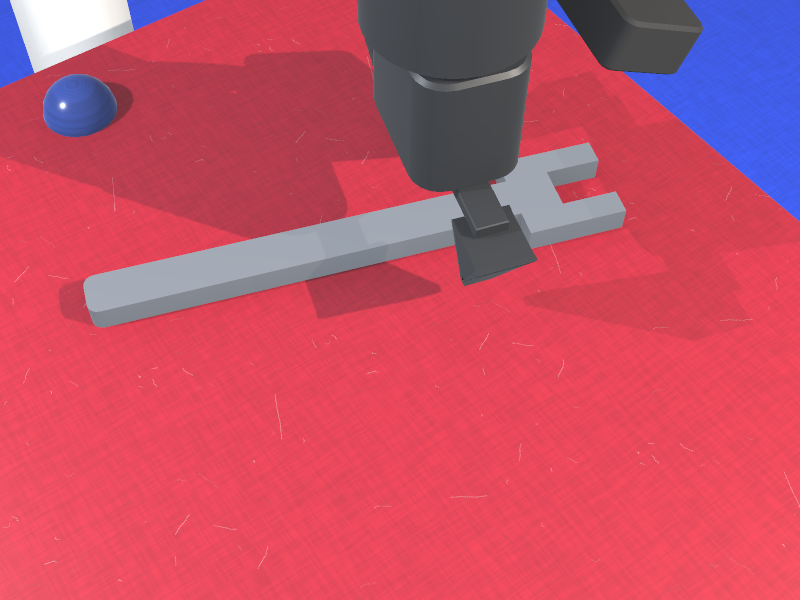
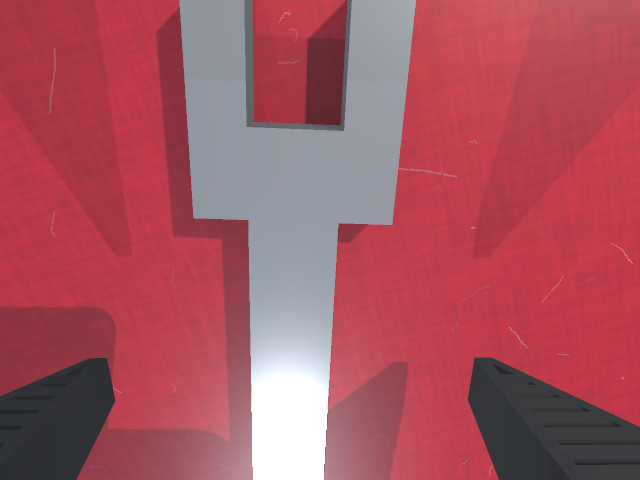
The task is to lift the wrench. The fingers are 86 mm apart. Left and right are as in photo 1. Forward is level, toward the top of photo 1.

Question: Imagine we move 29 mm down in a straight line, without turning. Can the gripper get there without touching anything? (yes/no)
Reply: no
